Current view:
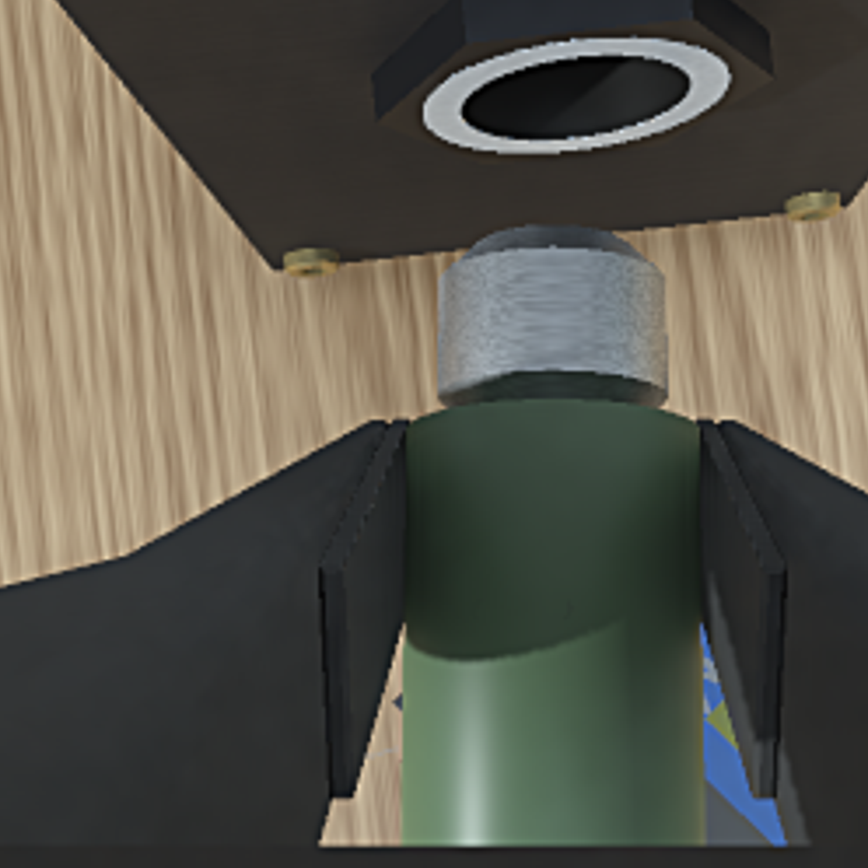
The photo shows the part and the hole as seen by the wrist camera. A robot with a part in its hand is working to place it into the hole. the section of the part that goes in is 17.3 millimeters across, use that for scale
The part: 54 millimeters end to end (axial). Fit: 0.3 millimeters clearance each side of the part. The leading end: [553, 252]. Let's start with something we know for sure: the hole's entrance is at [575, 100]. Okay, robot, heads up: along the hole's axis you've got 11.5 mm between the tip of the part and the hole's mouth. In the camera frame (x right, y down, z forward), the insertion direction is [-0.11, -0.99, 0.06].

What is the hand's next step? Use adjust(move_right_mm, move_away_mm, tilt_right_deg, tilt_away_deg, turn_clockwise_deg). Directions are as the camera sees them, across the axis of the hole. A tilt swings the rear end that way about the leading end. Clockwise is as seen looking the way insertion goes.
adjust(3.1, 0.1, 6, 5, 0)
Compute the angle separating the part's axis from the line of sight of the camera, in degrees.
71 degrees
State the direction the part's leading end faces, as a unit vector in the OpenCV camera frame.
[0.00, -0.99, 0.15]
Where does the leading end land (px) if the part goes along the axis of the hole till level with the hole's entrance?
[535, 105]
